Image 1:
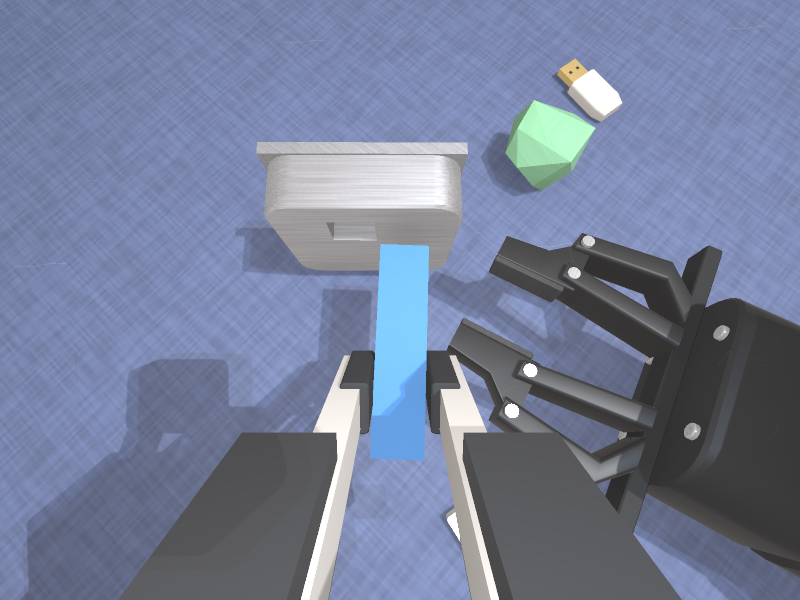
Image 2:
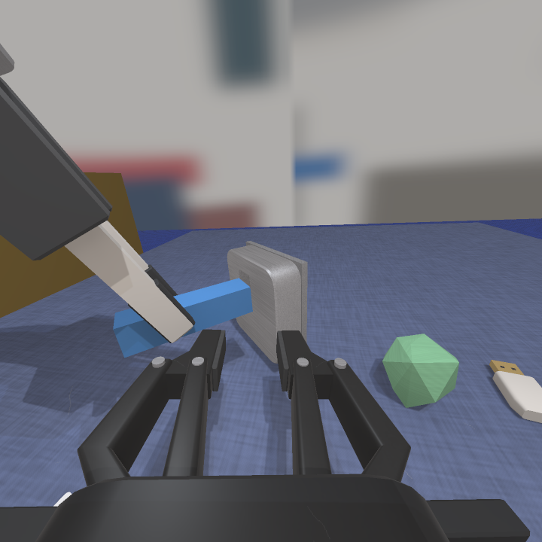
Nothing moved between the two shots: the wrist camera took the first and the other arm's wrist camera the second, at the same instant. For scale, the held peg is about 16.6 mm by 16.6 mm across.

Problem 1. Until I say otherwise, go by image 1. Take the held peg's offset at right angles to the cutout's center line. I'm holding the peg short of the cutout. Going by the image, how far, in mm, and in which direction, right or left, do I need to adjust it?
19.1 mm, left
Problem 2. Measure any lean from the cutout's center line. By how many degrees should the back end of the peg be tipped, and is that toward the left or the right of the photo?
2°, toward the right.
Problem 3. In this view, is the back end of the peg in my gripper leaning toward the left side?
Yes
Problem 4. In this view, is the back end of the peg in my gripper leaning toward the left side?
Yes
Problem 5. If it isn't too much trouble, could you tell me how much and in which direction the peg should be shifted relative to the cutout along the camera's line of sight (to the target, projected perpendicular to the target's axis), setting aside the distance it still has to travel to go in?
2.8 mm away from the camera
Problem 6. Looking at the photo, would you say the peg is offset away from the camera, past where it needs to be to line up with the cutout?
No
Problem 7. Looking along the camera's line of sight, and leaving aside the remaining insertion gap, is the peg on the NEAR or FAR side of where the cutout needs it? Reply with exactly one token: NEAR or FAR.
NEAR
